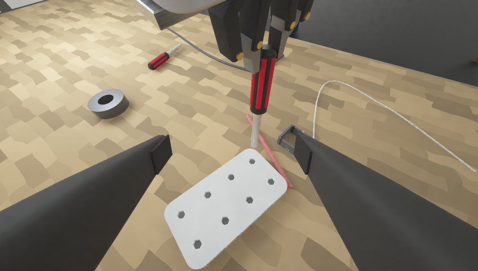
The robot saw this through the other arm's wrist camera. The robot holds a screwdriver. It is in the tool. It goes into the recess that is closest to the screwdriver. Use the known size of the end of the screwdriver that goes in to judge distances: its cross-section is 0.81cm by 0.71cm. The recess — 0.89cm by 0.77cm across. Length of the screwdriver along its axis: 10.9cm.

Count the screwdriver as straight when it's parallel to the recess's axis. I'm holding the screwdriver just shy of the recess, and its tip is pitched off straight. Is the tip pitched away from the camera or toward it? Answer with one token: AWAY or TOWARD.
TOWARD
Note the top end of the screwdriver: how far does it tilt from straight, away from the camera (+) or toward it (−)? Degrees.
7°
